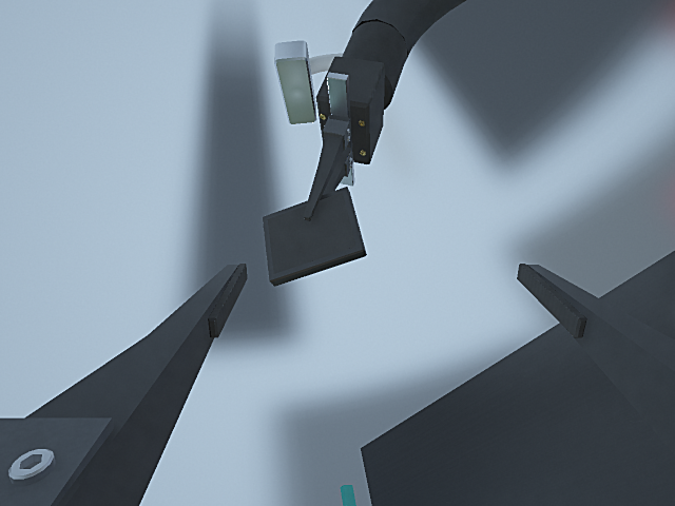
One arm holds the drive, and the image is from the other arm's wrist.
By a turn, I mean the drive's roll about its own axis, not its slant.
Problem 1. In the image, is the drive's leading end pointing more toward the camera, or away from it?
Toward
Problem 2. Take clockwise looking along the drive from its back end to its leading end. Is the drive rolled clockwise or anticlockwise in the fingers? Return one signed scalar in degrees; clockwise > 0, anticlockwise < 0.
12.8
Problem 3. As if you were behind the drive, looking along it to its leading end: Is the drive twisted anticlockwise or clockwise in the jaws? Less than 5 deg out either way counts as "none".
Clockwise
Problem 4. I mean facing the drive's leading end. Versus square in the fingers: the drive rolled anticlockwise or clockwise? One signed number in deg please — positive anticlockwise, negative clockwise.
12.8
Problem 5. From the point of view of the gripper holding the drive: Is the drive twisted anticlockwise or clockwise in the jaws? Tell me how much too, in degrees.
Clockwise, 12.8 deg
